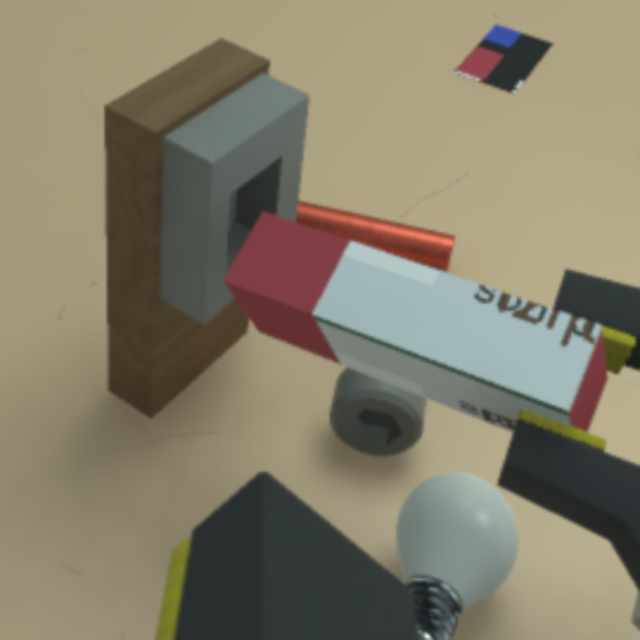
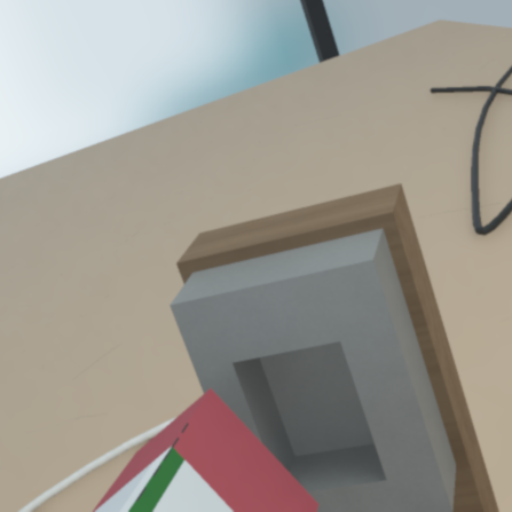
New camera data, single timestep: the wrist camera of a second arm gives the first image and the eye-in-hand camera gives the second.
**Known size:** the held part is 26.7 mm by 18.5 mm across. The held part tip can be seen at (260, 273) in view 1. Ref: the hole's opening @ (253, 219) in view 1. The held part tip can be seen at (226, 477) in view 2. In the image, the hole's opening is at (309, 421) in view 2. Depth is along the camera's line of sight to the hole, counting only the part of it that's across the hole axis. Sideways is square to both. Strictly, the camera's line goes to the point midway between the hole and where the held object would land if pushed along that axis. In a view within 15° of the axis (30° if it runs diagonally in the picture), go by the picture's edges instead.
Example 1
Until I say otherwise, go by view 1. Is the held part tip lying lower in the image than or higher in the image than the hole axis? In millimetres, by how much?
Lower, 10.2 mm
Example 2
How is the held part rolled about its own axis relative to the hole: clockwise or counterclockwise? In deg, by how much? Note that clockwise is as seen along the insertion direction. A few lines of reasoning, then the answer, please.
Across its tip, its midline runs from (241, 307) to (279, 239)
Matched to the hole, that would run from (238, 295) to (282, 251)
So it's rolled about 27° counterclockwise
Answer: Counterclockwise, 27 degrees
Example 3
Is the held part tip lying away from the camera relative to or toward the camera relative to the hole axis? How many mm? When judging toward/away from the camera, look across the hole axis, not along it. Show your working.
View 1: tip at (260, 273), hole at (253, 219)
View 2: tip at (226, 477), hole at (309, 421)
Let g be the gap along the axis, d the offset away from view 1's camera, and s the offset downward in view 1
s ≈ 10.2 mm
In view 1 it looks 7.4 mm out along the axis: 0.9 g + 0.44 d - 0.01 s = 7.4
In view 2 it looks -10.4 mm across the axis (right is positive): 0.97 d - 0.23 s = -10.4
Solving: g = 12.4 mm, d = -8.3 mm
Answer: Toward, 8.3 mm
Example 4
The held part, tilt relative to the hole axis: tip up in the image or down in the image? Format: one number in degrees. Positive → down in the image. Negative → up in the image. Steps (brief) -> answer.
Tip at (260, 273)
50 mm back along its center line: (457, 345)
If it were straight, that would be at (446, 378)
The difference has a component of 34.3 px up in the image
At about 4.76 px/mm, that's 34.3 / 4.76 = 7.2 mm
Its rear end leans asin(7.2 / 50) = 8° that way, so its tip points down in the image
Answer: 8
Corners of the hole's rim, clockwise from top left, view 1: (230, 193), (282, 155), (273, 242), (224, 283)
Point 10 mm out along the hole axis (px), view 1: (286, 237)
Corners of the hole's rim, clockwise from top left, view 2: (232, 362), (340, 341), (386, 480), (281, 495)
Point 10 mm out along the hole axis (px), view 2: (299, 453)
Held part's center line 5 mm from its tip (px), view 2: (219, 491)
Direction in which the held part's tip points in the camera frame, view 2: [0.20, -0.22, 0.95]
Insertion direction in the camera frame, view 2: [0.22, -0.36, 0.90]
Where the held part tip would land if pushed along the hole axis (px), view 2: (243, 437)
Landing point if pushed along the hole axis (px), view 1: (219, 249)
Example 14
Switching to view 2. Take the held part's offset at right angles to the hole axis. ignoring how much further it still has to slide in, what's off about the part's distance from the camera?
it's too far
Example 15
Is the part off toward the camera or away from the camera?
away from the camera
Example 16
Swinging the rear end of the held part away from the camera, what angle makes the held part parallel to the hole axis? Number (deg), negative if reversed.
9
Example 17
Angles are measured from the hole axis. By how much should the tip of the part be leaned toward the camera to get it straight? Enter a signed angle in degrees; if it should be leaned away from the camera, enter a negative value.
9°
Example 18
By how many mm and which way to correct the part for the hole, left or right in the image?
10.0 mm right
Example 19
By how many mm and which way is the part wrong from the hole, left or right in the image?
10.0 mm left
